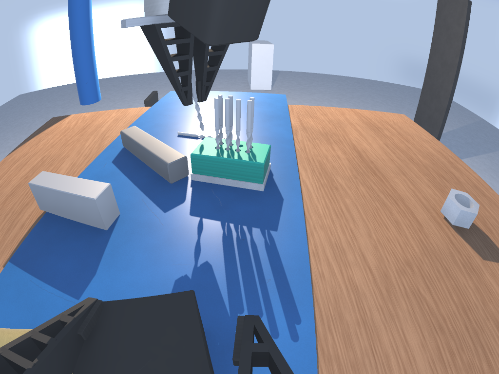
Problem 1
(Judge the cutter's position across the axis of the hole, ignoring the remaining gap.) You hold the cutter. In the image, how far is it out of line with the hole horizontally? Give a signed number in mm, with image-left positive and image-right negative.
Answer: +32.1 mm
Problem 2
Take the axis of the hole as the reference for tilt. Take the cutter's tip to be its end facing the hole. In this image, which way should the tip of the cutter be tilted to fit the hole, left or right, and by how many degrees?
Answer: Left, 8 degrees
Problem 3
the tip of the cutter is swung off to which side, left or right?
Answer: right
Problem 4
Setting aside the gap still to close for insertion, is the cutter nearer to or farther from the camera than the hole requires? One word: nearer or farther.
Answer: farther
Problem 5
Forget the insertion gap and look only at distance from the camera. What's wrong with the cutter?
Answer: Too far from the camera.
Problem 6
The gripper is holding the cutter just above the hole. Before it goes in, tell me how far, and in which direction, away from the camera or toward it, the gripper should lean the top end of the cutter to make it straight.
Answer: 8 degrees, away from the camera
